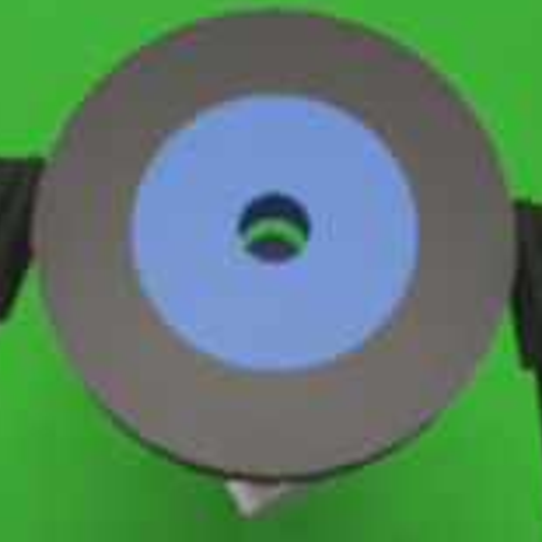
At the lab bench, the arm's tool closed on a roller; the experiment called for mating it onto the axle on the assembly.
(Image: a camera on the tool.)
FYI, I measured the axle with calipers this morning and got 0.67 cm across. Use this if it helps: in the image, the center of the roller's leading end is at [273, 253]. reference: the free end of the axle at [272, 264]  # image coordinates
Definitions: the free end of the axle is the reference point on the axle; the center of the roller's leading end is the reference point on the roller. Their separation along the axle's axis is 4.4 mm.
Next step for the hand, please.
It's lined up and straight, so push it straight on.
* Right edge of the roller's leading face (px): [499, 254]
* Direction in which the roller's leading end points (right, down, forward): [-0.02, 0.34, 0.94]
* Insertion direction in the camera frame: [-0.02, 0.34, 0.94]
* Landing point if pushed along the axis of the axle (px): [272, 264]
